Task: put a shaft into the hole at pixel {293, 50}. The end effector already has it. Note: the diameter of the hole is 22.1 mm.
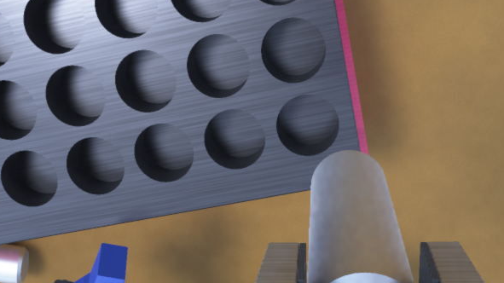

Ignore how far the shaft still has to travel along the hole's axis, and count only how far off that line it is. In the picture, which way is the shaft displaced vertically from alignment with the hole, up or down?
Down
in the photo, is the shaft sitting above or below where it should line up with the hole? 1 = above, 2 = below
2
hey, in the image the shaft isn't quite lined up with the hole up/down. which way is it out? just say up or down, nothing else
down
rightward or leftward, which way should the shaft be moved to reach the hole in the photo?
leftward
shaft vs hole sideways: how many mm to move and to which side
17.0 mm, left
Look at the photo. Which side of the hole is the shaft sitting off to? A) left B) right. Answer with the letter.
B
